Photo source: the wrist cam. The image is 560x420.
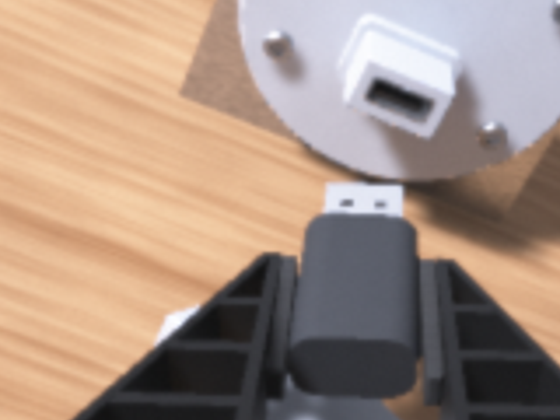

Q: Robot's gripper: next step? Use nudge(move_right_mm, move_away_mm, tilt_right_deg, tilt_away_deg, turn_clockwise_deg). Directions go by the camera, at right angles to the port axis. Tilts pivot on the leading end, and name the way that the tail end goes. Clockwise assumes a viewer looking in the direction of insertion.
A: nudge(5.8, 2.5, 1, -1, 22)
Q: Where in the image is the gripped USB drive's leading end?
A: [364, 195]
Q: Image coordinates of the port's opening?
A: [399, 100]
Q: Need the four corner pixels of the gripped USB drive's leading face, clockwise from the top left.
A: [327, 181], [402, 185], [401, 208], [327, 205]
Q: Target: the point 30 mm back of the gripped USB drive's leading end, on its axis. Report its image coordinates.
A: [356, 318]
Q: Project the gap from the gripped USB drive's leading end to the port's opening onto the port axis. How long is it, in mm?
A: 38.6 mm
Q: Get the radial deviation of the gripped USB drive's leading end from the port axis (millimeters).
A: 6.3 mm
